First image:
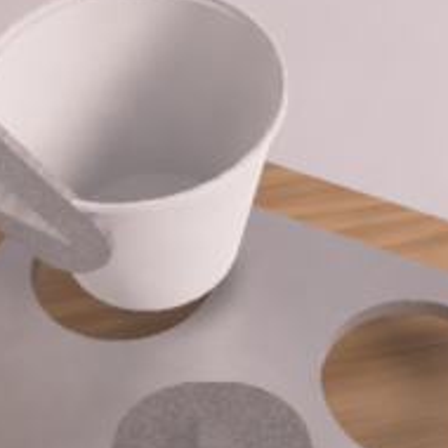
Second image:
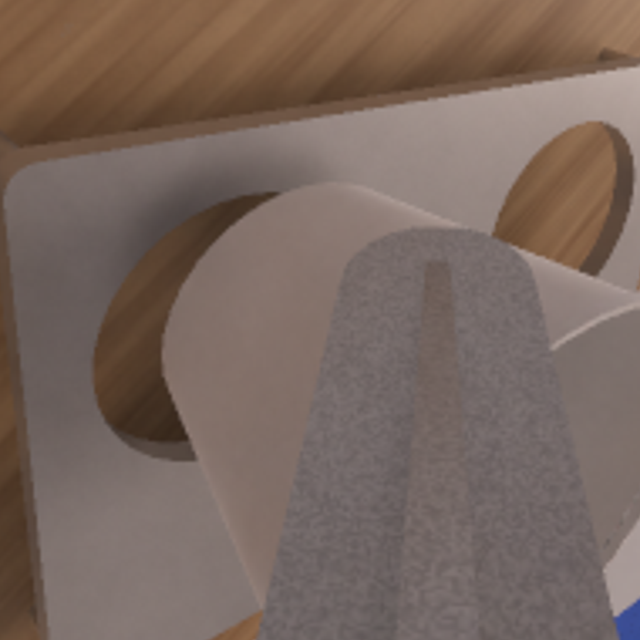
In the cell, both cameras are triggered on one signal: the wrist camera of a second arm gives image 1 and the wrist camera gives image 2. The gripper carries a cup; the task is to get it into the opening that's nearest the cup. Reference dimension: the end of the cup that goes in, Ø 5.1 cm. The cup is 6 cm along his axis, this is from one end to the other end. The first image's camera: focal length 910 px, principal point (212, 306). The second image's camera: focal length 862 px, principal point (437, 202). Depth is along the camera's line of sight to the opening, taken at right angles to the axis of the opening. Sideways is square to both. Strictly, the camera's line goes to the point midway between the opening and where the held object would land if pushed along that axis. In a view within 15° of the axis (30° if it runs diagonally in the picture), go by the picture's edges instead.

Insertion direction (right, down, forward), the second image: [-0.66, -0.37, 0.65]
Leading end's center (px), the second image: (294, 309)
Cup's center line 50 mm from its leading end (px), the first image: (132, 113)
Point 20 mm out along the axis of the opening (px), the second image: (301, 386)
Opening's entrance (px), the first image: (124, 266)
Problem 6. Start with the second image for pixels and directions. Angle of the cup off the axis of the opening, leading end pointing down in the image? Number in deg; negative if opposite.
-2.8
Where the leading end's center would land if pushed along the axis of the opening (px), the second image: (270, 289)
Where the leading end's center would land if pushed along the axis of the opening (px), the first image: (153, 256)
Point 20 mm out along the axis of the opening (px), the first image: (117, 219)
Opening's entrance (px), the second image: (241, 330)
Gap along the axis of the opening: 8 mm
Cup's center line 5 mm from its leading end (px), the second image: (310, 323)
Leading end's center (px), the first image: (151, 237)
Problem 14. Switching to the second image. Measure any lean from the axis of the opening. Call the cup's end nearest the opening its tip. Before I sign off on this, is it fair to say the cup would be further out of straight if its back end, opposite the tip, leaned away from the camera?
Yes
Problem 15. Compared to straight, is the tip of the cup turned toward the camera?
Yes
